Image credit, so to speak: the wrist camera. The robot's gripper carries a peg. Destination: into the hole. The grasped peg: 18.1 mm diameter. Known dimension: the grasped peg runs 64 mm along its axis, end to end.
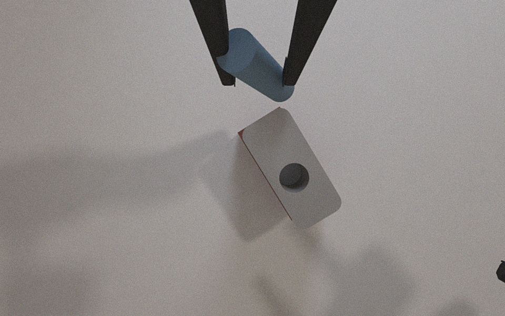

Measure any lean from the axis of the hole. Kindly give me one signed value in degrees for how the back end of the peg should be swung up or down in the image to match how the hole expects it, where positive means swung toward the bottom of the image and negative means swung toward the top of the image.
+3.6°
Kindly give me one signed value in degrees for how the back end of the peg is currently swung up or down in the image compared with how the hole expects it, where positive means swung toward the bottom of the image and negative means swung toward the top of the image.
-3.6°
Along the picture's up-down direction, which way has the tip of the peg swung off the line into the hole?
Downward
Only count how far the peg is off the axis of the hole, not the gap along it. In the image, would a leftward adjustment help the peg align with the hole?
No
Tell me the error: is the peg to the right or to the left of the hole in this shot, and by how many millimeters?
To the left, 10.2 millimeters
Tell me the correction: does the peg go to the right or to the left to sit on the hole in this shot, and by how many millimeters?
To the right, 10.2 millimeters
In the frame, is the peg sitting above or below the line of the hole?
Above
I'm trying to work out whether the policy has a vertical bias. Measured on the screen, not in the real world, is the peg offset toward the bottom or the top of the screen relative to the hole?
Top
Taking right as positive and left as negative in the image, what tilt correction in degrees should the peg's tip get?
-22.7°
